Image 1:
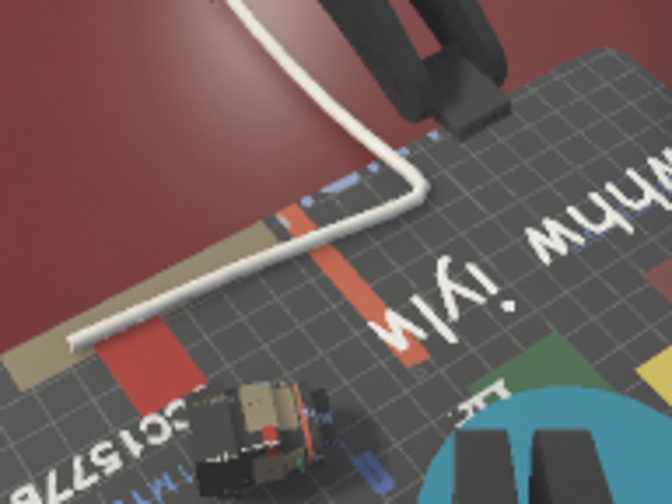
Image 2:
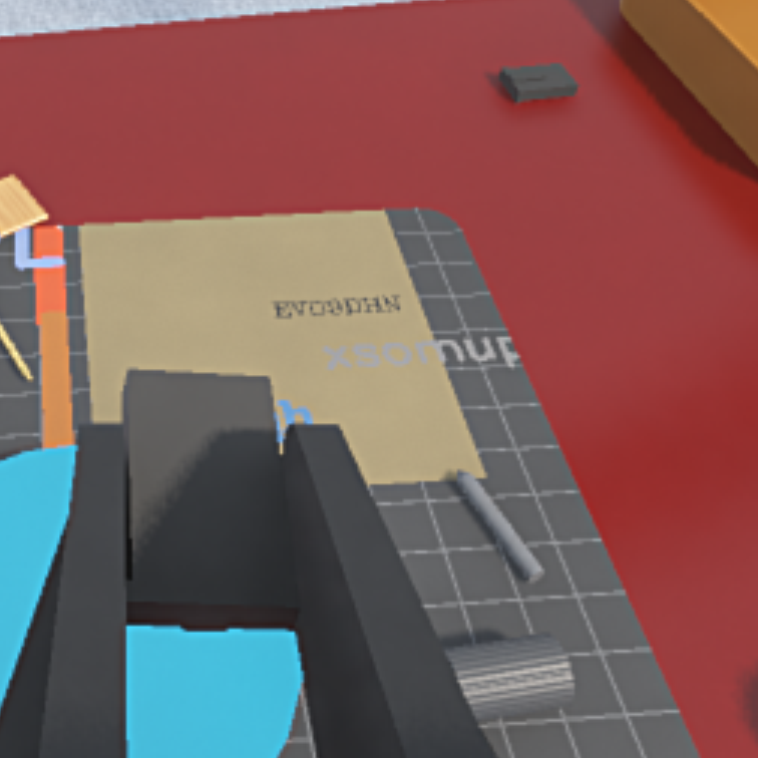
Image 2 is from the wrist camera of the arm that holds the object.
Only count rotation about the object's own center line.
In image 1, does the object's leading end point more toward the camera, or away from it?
toward
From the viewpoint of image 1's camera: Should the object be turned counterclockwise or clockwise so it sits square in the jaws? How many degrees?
clockwise, 7°
